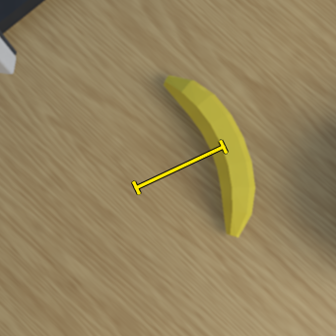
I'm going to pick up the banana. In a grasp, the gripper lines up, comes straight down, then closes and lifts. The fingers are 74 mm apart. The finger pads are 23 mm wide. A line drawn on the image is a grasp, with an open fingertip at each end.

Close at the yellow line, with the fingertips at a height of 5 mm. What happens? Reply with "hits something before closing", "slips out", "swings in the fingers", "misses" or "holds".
hits something before closing
